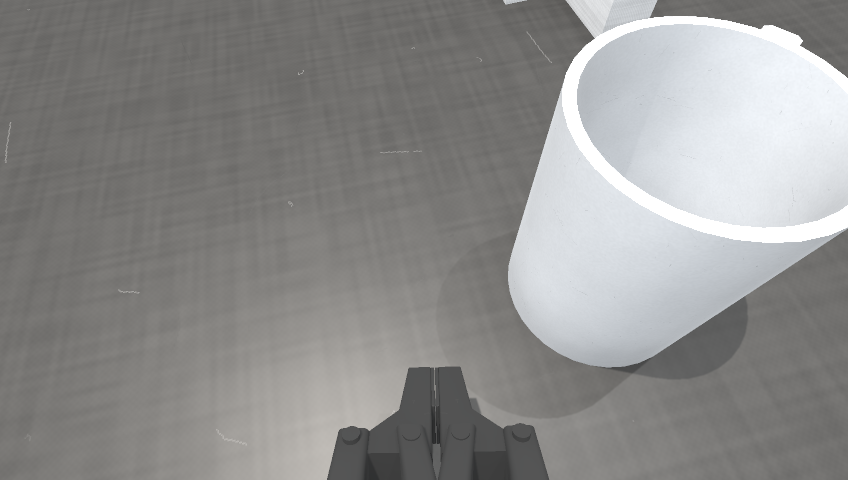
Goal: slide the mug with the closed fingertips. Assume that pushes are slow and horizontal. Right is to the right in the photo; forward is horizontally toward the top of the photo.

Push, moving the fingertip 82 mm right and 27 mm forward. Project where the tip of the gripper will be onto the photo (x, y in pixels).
(675, 301)

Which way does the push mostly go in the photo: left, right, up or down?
right

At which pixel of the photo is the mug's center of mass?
(640, 218)

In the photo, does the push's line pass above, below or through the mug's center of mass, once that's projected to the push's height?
Below it

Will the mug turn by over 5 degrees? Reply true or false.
true
